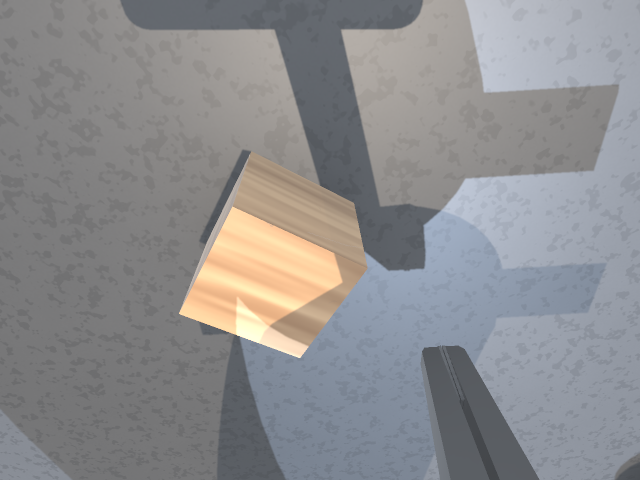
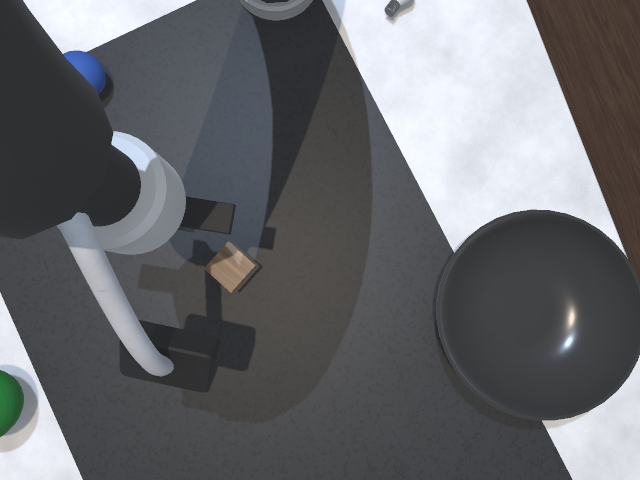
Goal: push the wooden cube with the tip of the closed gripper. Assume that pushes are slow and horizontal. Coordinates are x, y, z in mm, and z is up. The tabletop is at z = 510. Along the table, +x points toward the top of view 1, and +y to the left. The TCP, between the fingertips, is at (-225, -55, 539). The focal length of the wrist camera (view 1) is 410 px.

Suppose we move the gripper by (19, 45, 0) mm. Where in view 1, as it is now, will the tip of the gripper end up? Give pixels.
(279, 302)

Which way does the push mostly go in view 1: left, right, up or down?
left

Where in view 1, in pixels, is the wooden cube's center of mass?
(275, 252)

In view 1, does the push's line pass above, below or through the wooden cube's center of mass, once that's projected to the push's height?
Below it

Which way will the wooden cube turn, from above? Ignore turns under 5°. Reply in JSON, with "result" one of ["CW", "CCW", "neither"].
{"result": "CW"}
